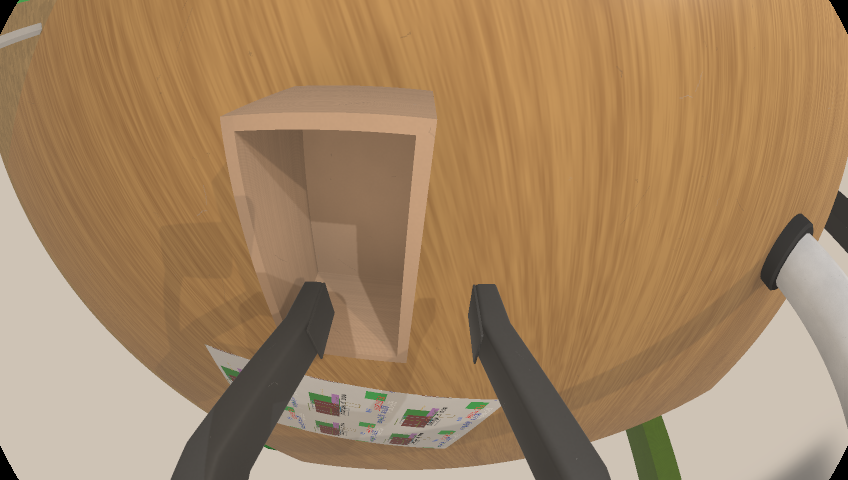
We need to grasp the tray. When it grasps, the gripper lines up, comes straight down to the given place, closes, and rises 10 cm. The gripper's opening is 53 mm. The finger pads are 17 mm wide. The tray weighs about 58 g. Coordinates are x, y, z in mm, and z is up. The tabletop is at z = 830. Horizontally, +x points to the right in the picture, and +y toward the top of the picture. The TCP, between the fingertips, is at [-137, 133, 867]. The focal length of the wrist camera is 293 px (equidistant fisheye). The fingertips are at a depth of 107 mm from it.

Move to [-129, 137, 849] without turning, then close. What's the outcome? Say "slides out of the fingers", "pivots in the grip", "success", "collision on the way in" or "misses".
success
